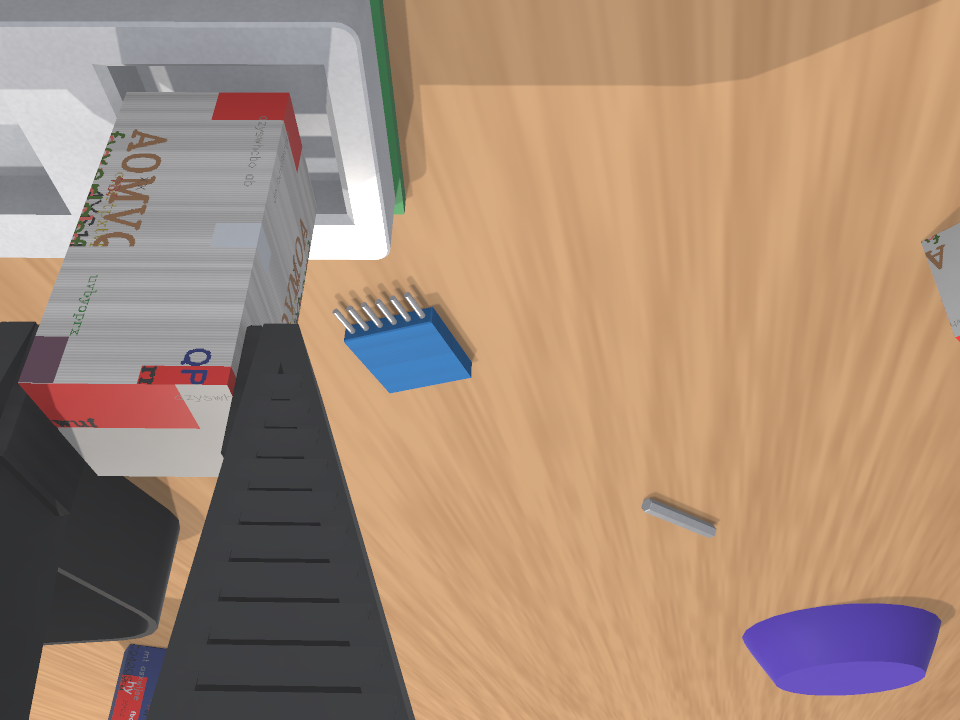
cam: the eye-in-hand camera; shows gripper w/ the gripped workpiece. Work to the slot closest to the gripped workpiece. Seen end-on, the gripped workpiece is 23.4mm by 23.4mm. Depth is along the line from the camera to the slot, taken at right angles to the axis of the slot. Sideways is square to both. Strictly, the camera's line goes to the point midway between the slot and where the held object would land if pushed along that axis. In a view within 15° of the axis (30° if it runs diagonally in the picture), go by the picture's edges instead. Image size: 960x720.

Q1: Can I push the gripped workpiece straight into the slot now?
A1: Yes. It's lined up and straight, so guide it straight in.
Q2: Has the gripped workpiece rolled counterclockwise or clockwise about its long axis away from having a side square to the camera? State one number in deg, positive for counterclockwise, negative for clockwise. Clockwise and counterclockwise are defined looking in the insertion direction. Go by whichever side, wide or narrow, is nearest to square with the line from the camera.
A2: 24
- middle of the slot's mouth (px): [236, 152]
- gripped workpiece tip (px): [228, 154]
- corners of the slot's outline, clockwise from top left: [104, 71], [316, 72], [346, 219], [170, 218]
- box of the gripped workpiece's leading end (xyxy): [126, 91, 317, 207]
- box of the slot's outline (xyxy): [104, 71, 346, 219]
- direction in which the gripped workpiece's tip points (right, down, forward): [0.02, -0.83, 0.55]
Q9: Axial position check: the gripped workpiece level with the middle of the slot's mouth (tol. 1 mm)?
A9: yes
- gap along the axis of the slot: 0.1 mm
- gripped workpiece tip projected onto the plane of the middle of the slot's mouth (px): [228, 153]
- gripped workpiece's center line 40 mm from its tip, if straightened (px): [172, 371]
